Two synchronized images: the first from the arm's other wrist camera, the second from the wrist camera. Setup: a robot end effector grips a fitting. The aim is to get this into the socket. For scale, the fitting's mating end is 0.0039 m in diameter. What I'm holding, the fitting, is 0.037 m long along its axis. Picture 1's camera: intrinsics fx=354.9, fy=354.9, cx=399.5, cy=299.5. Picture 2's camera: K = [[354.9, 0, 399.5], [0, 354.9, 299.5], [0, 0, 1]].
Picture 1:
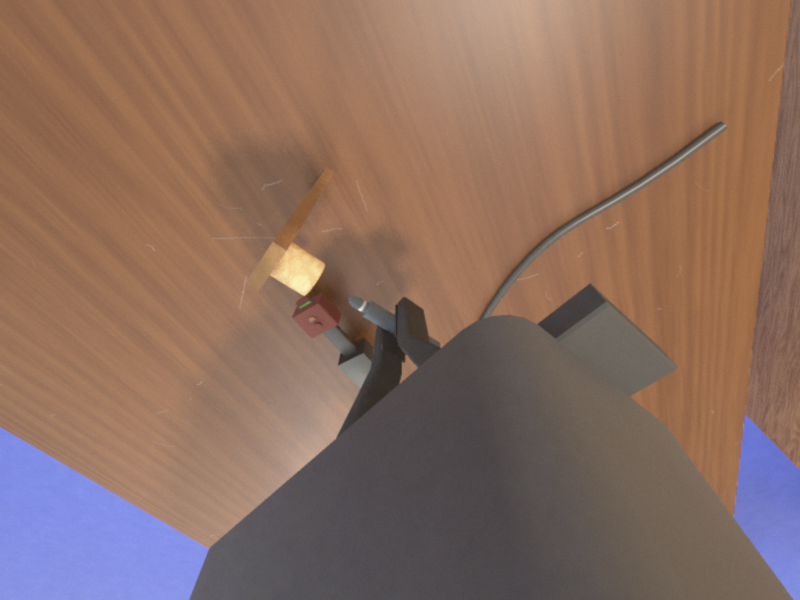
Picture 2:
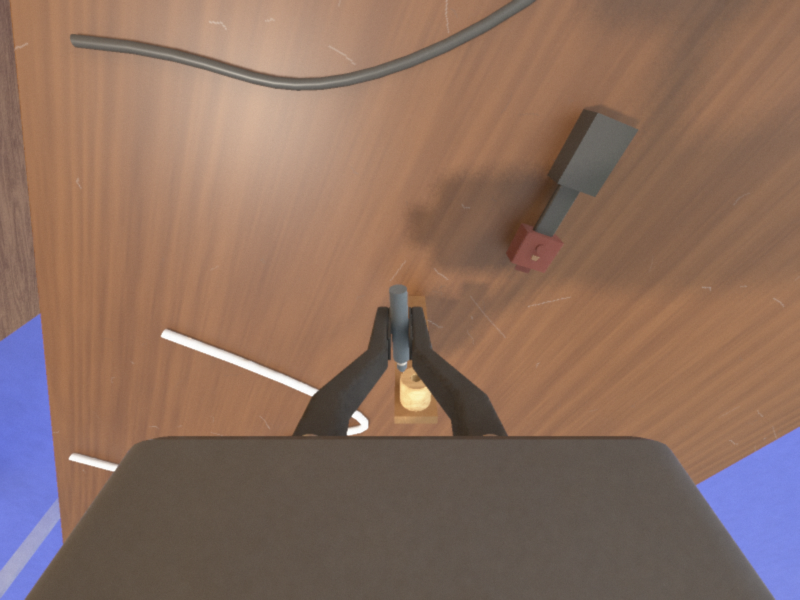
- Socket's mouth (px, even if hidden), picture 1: (314, 279)
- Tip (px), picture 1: (349, 298)
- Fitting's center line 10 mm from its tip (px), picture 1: (374, 312)
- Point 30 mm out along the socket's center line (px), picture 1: (382, 323)
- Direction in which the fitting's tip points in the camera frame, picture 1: [-0.80, -0.50, -0.33]
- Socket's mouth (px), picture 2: (416, 377)
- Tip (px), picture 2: (402, 370)
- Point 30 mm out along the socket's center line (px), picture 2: (418, 321)
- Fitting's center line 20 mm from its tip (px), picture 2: (400, 330)
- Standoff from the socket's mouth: 11.8 mm
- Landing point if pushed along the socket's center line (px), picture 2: (401, 391)
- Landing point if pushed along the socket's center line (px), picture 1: (319, 279)

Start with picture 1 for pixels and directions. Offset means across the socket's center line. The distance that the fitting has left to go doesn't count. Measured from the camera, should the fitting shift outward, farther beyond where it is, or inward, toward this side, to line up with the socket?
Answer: Outward

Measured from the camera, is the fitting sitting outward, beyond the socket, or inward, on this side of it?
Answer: Inward

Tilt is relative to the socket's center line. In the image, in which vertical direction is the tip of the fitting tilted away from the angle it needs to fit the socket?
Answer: Down

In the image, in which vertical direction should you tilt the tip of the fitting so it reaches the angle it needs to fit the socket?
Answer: Up
